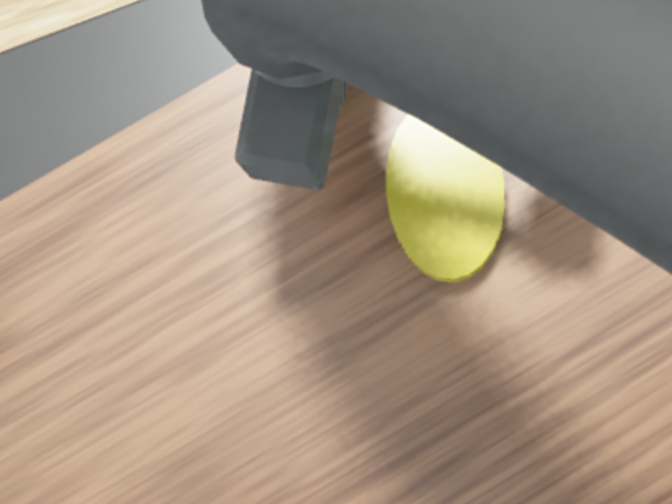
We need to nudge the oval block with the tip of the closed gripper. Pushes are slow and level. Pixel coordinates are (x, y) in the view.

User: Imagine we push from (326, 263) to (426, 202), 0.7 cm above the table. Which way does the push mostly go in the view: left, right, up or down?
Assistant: right

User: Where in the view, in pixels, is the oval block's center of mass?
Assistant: (445, 191)

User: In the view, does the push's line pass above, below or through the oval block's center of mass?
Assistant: Through it

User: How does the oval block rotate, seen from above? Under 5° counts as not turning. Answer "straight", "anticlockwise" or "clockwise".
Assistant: straight
